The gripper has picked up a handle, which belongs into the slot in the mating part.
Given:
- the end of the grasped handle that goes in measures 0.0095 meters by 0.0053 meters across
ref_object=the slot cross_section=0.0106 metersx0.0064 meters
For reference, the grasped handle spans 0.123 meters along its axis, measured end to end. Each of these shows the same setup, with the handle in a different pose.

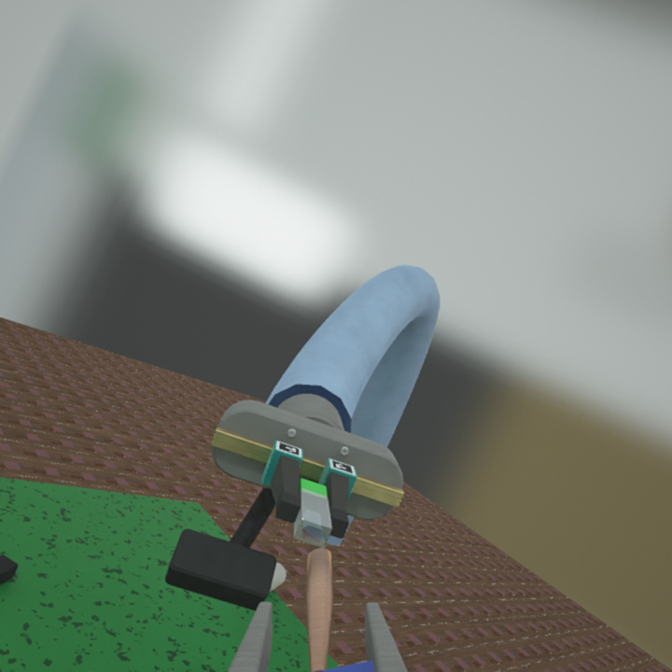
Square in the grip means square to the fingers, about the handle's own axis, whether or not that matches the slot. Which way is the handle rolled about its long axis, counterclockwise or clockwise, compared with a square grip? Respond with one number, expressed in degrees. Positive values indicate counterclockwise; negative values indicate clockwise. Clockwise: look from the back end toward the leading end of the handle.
12

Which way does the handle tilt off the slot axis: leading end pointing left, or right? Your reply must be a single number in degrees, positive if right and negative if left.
2

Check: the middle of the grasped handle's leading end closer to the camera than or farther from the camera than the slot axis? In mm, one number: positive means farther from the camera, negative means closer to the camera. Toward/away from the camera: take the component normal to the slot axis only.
-3.9
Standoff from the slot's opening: 24.9 mm

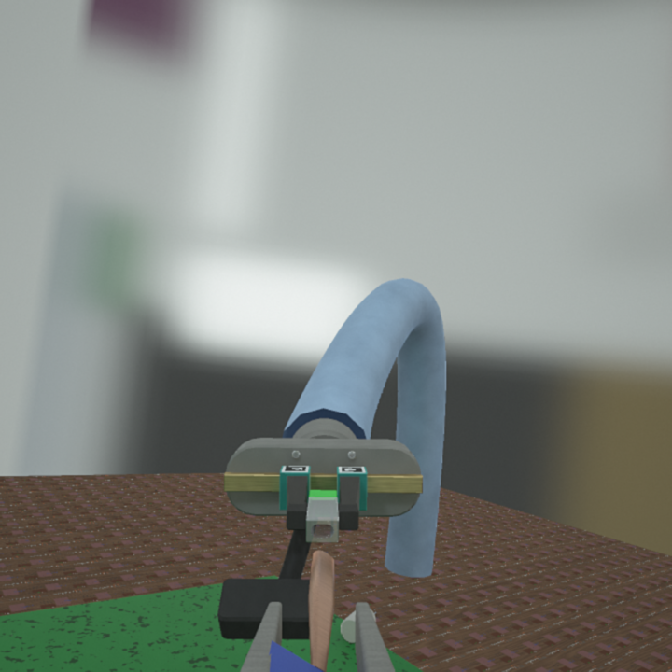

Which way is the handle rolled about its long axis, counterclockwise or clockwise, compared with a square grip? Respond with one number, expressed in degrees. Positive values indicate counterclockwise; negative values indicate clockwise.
-30

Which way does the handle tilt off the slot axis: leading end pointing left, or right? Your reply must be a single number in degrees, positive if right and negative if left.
1

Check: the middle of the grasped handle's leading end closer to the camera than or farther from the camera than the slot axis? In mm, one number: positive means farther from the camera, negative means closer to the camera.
1.3
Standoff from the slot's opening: 25.9 mm

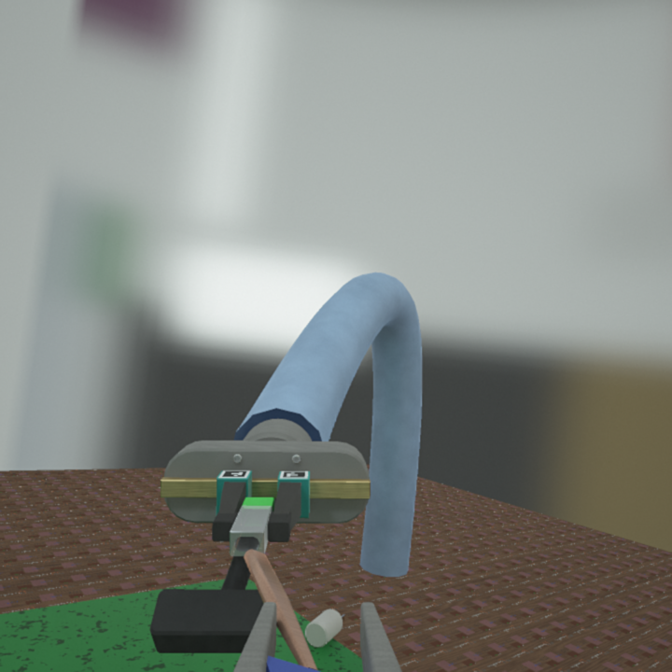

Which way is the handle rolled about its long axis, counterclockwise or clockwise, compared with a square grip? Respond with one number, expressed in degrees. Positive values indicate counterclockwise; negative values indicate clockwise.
-25

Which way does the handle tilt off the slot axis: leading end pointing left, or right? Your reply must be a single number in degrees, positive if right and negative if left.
-17

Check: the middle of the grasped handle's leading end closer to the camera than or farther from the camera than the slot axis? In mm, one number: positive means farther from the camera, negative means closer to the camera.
-1.8
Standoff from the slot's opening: 12.1 mm

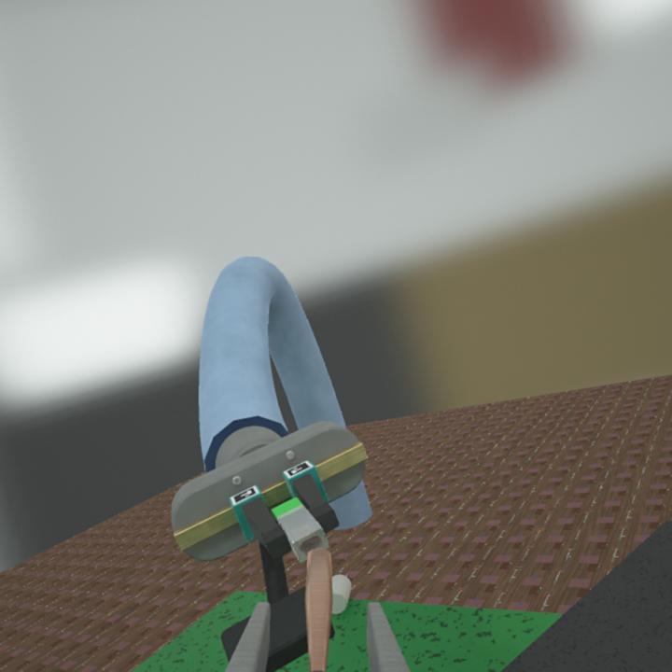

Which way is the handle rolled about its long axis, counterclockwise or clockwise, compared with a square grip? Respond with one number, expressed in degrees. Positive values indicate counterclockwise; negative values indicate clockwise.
0

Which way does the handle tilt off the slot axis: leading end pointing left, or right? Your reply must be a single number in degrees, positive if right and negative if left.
16

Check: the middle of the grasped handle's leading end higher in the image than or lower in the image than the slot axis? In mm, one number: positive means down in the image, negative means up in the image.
-3.9
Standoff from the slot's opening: 19.1 mm

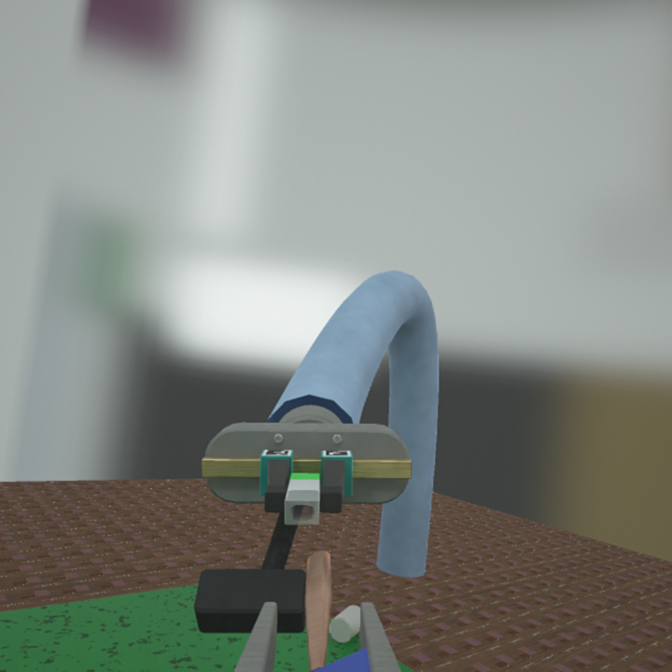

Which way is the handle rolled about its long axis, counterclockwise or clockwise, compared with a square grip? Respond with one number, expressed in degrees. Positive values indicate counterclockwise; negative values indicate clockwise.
24

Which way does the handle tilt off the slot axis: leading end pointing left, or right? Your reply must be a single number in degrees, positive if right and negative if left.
0

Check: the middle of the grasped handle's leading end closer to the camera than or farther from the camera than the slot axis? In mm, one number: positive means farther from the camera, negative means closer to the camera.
14.5
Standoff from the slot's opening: 9.1 mm

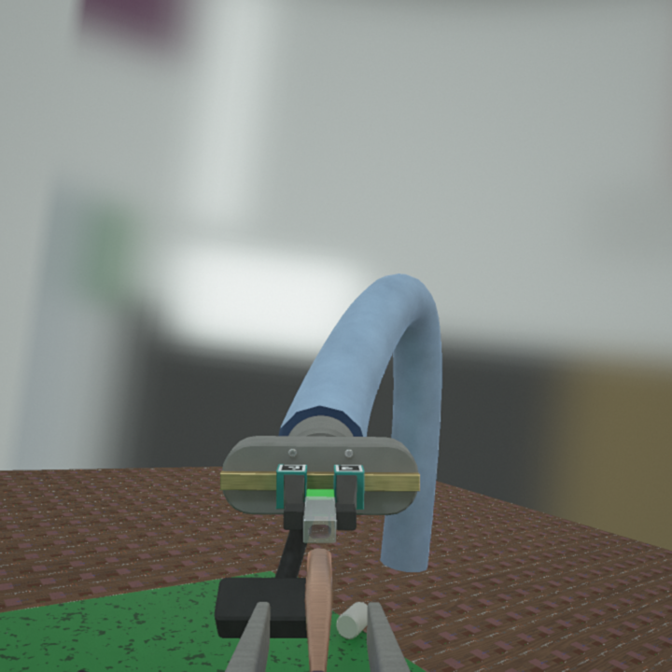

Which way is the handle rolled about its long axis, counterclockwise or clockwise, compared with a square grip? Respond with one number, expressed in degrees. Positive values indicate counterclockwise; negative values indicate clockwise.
0

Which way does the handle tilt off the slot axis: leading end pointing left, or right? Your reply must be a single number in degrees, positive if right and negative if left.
0

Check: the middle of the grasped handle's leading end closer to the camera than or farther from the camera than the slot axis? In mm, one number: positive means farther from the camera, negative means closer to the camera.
0.0
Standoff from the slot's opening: 24.2 mm

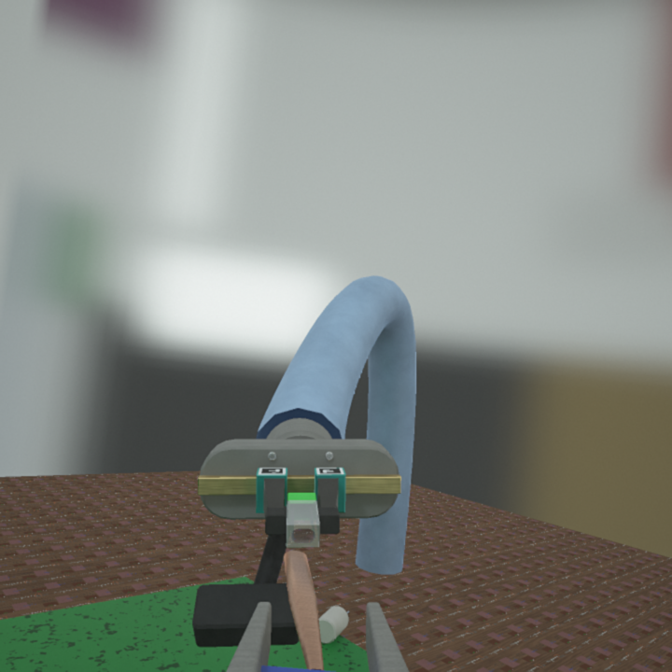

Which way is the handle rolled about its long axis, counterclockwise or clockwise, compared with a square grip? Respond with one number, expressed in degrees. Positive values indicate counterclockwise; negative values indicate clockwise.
-9

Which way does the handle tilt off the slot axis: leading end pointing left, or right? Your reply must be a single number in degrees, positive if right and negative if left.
-4

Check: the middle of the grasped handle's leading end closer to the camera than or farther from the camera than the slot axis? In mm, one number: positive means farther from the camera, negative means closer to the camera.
0.4
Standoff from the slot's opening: 19.7 mm

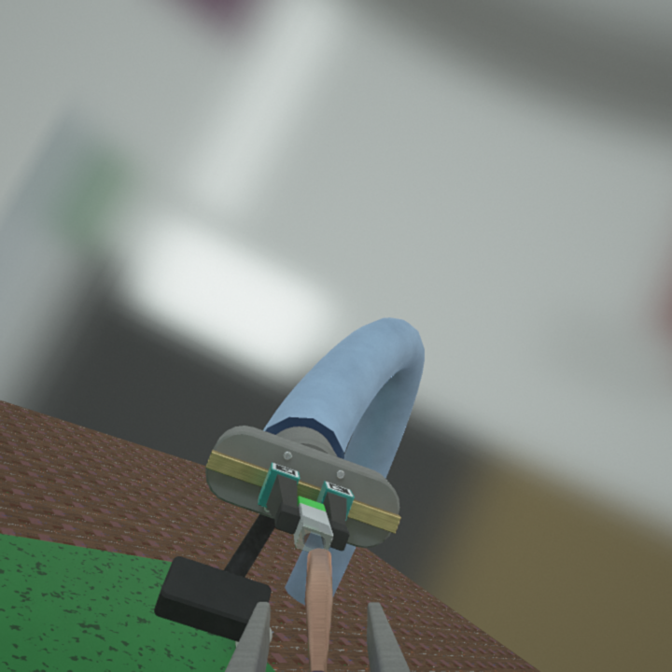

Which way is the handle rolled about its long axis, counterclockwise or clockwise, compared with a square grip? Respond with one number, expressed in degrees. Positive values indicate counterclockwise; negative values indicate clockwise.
0

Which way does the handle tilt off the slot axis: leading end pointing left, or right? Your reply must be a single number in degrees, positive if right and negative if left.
5

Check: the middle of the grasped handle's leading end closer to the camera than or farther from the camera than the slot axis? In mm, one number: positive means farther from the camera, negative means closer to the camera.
-2.4
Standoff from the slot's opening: 20.4 mm
